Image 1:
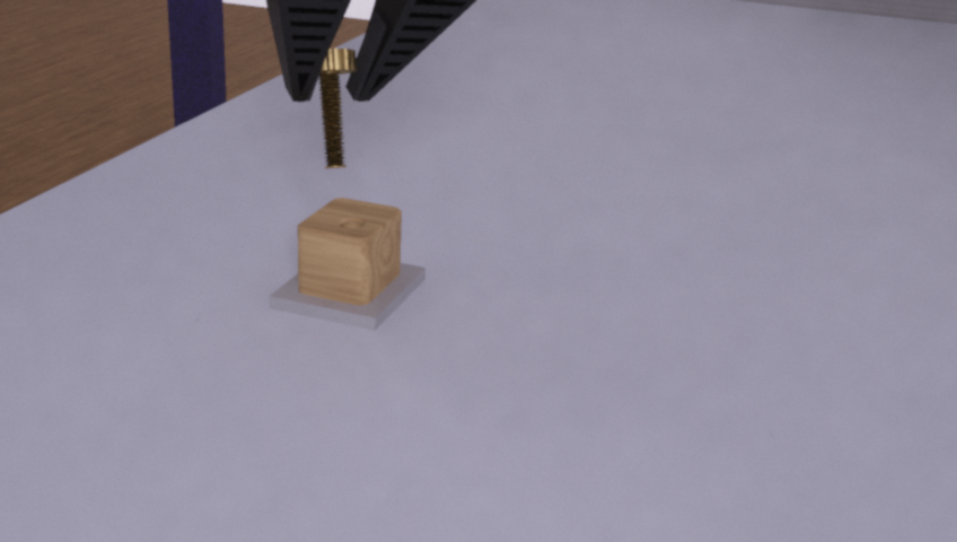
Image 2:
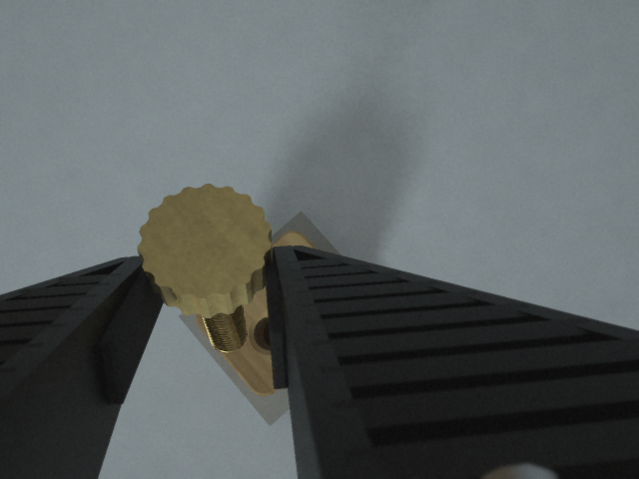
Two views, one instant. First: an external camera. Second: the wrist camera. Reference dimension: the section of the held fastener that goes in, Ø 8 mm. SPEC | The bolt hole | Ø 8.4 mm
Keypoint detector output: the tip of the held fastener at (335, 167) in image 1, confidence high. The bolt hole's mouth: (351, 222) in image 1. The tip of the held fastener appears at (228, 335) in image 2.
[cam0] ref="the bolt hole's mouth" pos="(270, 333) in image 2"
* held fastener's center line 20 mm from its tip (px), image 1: (331, 110)
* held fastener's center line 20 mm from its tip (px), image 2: (219, 295)
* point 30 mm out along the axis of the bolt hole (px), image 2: (254, 332)
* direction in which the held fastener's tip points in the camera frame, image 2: [-0.06, 0.50, 0.86]
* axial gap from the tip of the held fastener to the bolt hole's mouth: 22 mm
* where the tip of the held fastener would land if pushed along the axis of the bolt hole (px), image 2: (243, 335)
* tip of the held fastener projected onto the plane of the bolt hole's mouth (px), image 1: (335, 225)
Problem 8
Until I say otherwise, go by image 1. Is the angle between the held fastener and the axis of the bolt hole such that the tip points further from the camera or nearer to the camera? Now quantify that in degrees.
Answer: 20 degrees nearer
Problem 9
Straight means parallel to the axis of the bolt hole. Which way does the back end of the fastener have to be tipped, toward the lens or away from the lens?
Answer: Toward the lens
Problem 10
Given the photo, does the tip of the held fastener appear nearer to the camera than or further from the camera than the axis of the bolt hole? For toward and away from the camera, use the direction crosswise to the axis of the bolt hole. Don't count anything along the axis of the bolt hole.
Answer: nearer
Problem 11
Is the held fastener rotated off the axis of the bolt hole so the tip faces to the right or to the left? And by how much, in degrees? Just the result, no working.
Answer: 4 degrees right
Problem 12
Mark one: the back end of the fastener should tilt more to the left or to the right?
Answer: right
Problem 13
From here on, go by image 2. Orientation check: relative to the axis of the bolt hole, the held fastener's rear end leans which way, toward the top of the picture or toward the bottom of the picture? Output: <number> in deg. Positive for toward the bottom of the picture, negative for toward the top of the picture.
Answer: -20
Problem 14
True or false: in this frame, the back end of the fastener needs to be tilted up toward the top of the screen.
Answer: False
